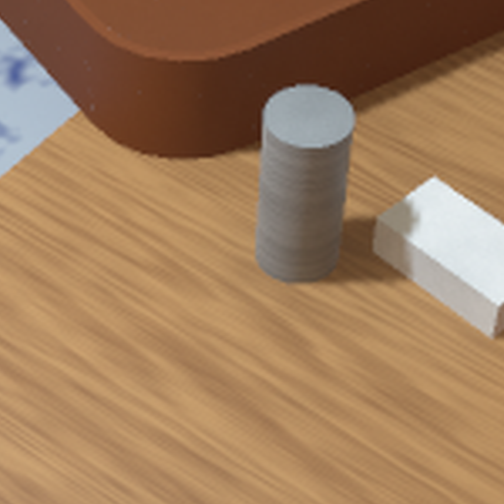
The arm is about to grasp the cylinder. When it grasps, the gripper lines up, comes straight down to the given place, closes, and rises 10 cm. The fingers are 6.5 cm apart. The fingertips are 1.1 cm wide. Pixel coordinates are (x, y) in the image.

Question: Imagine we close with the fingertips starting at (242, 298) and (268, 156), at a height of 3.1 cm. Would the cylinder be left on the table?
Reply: Yes.
